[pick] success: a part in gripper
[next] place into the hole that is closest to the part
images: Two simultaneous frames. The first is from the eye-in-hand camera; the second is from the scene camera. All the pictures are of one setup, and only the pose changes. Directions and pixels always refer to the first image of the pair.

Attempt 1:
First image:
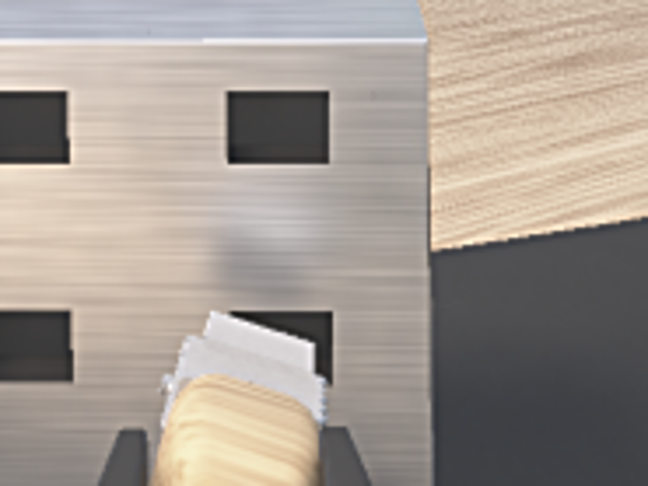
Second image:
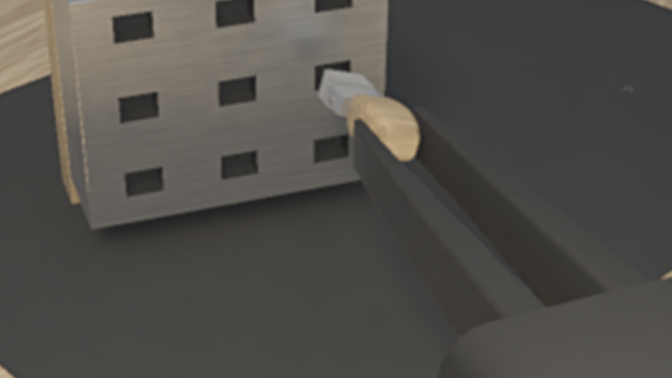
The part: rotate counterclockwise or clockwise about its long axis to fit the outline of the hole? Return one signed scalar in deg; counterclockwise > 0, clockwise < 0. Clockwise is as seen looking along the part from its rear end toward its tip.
17
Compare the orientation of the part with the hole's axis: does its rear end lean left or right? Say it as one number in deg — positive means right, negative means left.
-1
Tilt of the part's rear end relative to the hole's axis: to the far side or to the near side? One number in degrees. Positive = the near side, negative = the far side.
7
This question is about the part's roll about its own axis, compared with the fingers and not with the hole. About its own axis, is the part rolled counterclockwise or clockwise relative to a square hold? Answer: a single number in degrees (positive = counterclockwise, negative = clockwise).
-17
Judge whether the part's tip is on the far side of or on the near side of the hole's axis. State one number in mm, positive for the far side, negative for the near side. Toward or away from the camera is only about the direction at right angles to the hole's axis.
-3.7
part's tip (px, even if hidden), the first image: x=251, y=363

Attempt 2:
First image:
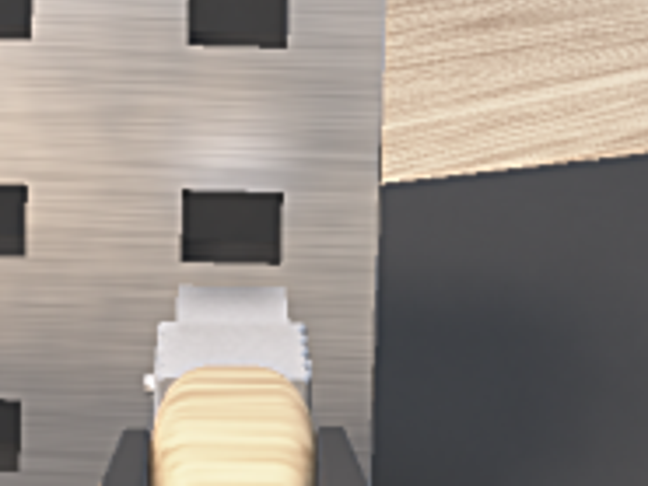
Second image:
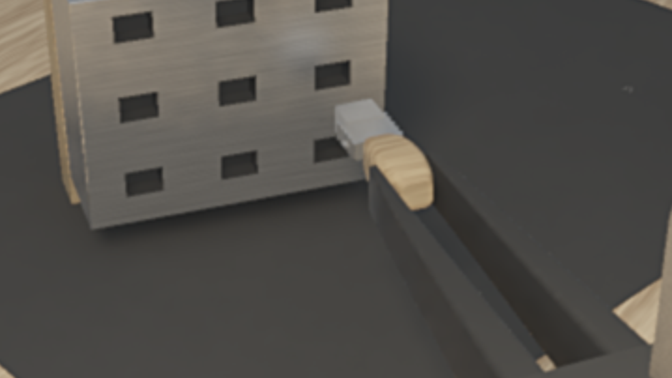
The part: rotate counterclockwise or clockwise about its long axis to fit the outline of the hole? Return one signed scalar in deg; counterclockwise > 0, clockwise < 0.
-1
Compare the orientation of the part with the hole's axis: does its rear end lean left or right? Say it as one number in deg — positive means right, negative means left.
0
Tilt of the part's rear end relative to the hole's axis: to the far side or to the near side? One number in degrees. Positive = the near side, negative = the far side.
0
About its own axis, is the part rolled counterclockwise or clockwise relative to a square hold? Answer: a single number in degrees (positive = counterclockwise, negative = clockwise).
-1
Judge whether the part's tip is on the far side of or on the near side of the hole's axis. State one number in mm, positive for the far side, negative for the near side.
4.5
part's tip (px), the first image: x=231, y=322
